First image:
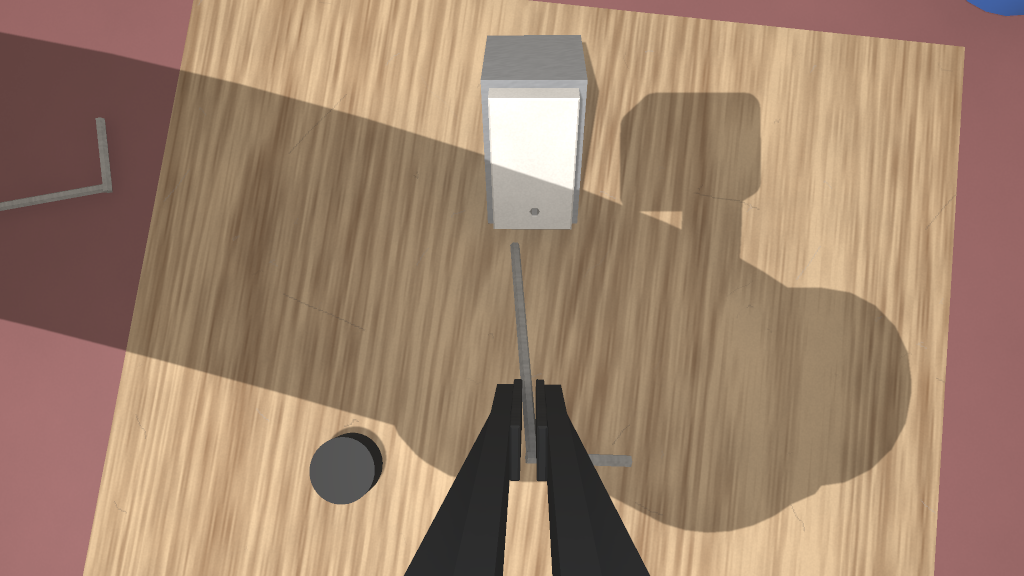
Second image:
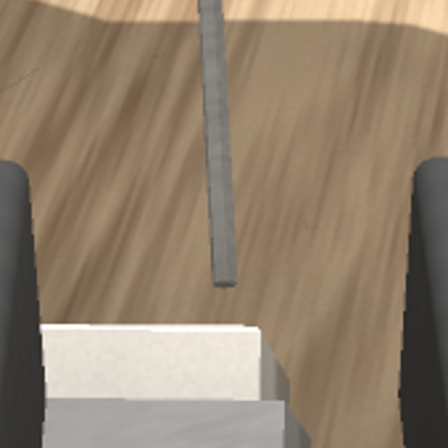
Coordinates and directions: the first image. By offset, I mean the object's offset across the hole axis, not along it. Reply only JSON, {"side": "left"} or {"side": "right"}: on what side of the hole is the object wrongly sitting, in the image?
{"side": "left"}
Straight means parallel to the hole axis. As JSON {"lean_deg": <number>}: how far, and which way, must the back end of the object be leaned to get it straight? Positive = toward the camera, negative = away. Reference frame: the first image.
{"lean_deg": 7}
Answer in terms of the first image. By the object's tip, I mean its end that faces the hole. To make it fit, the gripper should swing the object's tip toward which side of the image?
Right
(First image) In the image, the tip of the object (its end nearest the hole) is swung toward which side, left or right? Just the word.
left
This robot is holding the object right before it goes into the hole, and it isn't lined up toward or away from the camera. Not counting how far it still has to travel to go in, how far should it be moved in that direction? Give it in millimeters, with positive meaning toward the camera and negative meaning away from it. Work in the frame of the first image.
+6.1 mm
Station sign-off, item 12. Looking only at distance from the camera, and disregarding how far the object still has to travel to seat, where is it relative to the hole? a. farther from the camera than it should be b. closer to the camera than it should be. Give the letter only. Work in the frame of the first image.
a
